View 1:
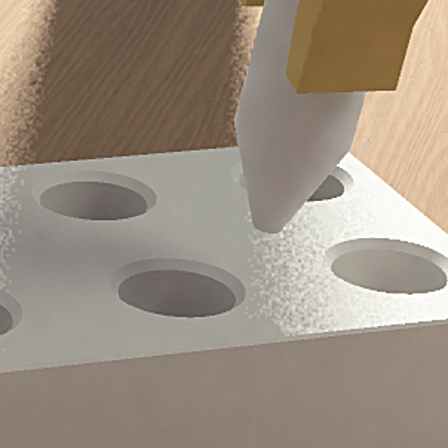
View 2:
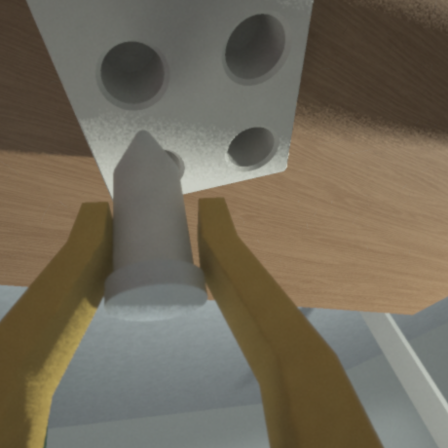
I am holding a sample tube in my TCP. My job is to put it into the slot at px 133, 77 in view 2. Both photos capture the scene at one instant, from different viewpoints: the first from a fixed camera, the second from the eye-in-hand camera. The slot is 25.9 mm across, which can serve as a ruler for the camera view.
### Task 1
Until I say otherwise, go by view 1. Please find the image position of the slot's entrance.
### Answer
(177, 287)
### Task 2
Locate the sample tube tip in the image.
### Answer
(266, 226)
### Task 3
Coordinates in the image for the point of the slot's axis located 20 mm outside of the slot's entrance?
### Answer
(185, 203)
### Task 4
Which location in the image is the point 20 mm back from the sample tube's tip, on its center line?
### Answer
(289, 144)
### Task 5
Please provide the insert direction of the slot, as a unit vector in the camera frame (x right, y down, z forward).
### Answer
[-0.03, 0.89, 0.45]
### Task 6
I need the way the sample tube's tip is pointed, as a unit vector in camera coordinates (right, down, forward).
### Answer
[-0.16, 0.86, 0.49]
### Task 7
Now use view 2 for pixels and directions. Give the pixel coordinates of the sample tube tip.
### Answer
(143, 135)
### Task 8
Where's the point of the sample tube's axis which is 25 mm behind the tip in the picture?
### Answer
(146, 181)
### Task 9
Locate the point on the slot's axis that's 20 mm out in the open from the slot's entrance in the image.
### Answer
(138, 102)
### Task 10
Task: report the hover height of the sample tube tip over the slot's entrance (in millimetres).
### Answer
13.4
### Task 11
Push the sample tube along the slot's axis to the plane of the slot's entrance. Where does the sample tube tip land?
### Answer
(140, 118)
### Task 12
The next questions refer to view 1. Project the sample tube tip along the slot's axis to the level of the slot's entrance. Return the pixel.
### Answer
(260, 282)
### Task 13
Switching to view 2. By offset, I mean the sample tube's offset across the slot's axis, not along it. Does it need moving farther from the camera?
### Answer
No.
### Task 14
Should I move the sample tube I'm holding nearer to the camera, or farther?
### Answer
I should move it nearer.
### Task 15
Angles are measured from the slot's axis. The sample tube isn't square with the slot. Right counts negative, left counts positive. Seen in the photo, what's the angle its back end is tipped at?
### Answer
4°
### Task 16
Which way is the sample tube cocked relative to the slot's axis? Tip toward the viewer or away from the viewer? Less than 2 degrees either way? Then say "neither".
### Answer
toward
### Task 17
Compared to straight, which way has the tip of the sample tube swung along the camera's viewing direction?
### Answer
Toward the camera
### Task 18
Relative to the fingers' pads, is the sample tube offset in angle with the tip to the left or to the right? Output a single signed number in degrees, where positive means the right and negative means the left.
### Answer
-5
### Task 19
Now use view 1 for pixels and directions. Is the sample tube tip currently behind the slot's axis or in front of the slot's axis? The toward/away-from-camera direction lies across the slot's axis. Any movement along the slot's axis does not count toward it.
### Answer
behind
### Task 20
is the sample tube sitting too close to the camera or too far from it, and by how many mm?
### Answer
too far from the camera, 6.8 mm
